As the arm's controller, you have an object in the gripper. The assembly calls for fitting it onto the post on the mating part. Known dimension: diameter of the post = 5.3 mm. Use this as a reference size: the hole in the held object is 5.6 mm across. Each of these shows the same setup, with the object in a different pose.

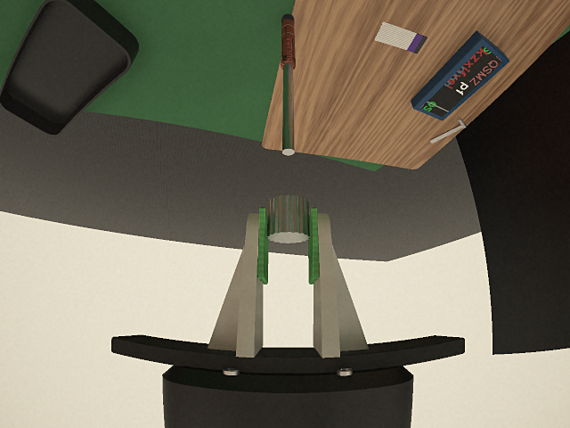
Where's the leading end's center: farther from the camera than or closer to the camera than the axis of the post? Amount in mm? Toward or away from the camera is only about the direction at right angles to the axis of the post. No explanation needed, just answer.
0.0 mm
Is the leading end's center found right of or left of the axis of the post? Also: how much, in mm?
0.0 mm
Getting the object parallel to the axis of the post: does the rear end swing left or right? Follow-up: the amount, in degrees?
0°
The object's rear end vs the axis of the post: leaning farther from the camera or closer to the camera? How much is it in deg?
0°
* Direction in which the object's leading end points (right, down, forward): [0.00, -0.94, 0.35]

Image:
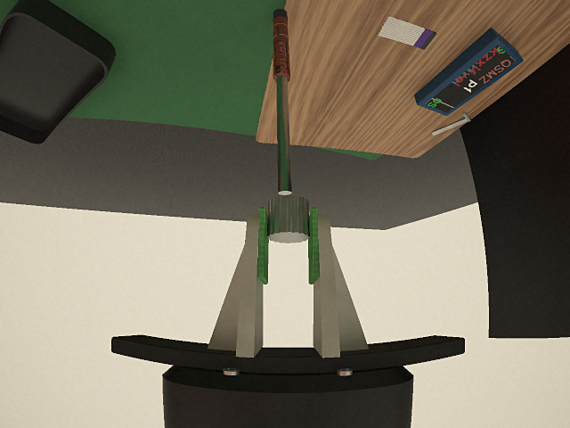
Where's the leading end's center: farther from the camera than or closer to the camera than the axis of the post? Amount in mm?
1.5 mm farther
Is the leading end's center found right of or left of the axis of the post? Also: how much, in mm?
1.2 mm right
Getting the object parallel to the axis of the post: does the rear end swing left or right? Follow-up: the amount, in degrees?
2° right
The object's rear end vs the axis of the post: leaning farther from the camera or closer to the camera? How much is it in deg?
7° closer
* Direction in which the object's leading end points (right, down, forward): [0.00, -0.94, 0.35]

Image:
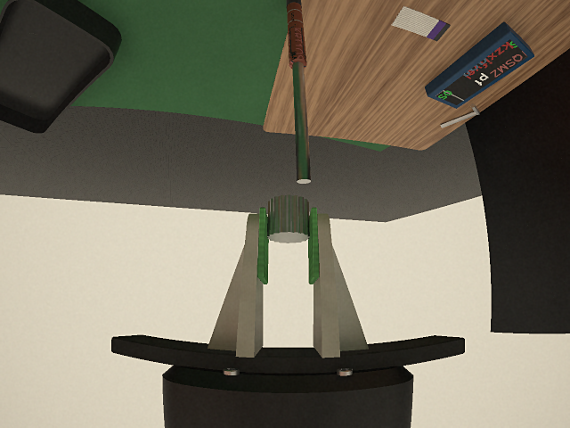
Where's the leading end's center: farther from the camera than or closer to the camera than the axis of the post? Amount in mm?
5.9 mm farther
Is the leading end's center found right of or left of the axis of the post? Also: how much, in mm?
6.0 mm left
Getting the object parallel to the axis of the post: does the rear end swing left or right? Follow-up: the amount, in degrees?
1° right
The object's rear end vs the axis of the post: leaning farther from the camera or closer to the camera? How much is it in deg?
9° closer
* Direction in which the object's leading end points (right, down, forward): [0.00, -0.94, 0.35]

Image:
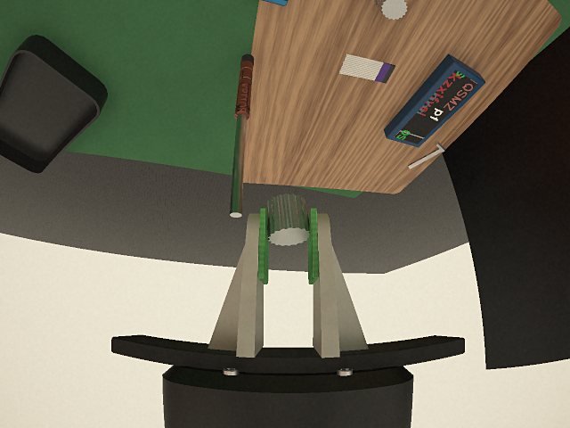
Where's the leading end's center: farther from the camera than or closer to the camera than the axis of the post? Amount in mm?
12.5 mm closer
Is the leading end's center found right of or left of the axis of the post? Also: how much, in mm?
20.4 mm right
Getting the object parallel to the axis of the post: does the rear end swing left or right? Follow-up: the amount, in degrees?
3° left
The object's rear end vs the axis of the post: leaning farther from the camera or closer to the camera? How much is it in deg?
6° closer
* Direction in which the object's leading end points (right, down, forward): [-0.10, -0.87, 0.49]

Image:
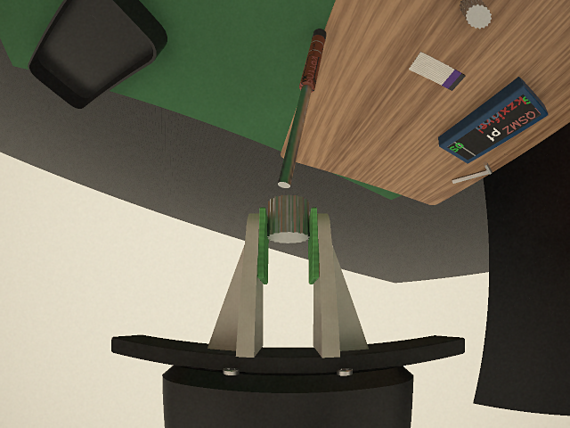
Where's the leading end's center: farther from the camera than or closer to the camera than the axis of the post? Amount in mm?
1.7 mm closer
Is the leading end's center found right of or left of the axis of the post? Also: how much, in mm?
3.3 mm right
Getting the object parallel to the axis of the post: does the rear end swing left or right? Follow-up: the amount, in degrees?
11° left
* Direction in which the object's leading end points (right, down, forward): [0.00, -0.94, 0.35]

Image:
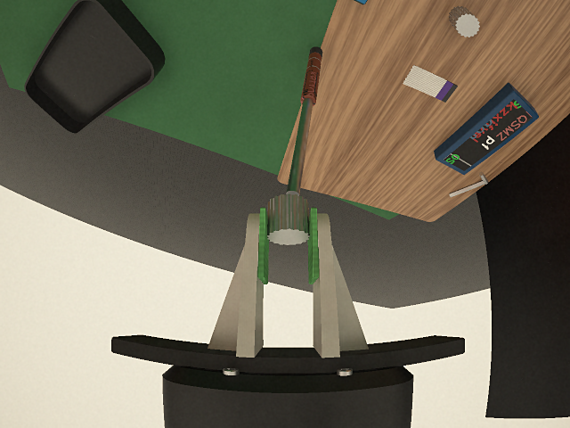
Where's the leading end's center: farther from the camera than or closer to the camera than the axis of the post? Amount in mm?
0.9 mm farther
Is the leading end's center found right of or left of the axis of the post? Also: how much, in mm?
1.1 mm left
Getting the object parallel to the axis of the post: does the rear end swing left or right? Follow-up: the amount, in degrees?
9° left
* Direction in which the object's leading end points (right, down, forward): [0.00, -0.89, 0.45]

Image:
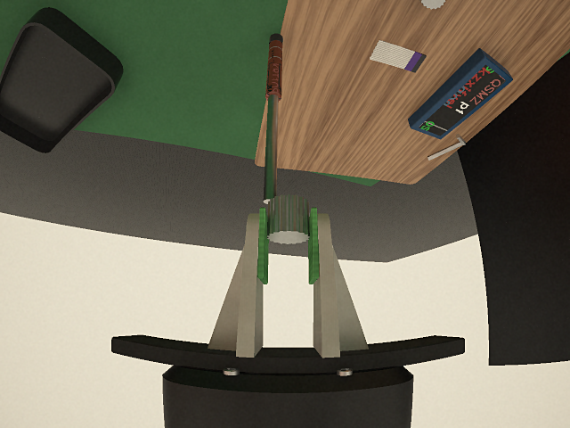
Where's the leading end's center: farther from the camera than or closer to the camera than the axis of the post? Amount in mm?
3.5 mm closer
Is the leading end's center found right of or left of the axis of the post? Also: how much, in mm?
7.4 mm right
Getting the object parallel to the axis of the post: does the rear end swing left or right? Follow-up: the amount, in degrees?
0°
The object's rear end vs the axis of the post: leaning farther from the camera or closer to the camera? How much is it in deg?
2° closer
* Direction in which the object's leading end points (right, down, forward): [0.01, -0.92, 0.39]

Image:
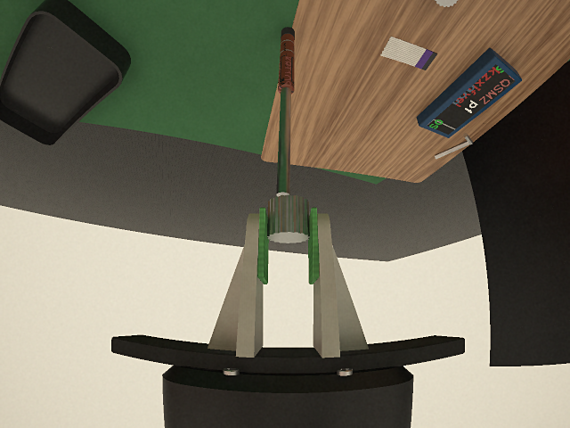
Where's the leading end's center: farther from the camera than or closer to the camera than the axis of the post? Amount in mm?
0.8 mm closer
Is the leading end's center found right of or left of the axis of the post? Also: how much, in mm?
2.2 mm right
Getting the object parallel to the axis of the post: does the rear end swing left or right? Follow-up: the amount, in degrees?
1° left
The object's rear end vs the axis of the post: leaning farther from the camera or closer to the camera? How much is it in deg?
1° closer
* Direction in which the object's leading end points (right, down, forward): [0.00, -0.94, 0.35]
